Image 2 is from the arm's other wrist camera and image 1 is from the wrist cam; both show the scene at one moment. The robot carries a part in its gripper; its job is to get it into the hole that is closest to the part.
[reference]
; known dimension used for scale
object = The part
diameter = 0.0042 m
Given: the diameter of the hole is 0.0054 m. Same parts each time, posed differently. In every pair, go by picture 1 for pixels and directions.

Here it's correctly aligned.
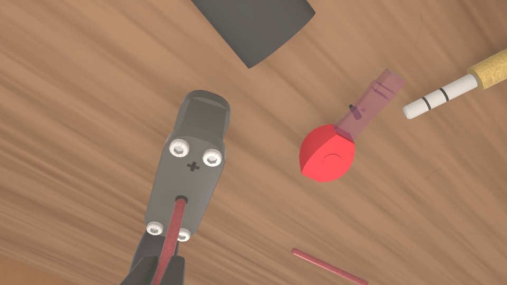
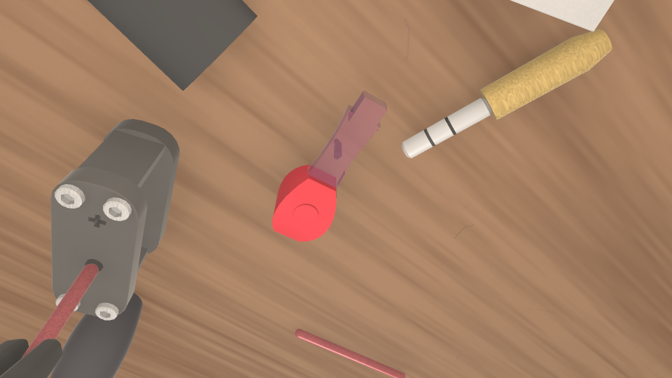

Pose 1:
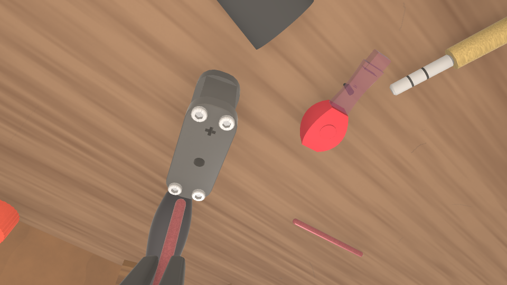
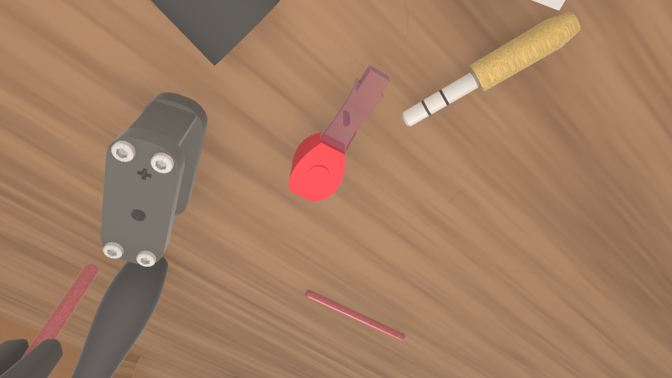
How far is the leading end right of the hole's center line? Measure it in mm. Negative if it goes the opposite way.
-3.5

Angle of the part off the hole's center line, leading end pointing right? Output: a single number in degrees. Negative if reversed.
0

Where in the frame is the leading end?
(181, 200)

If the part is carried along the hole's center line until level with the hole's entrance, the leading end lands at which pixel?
(191, 161)
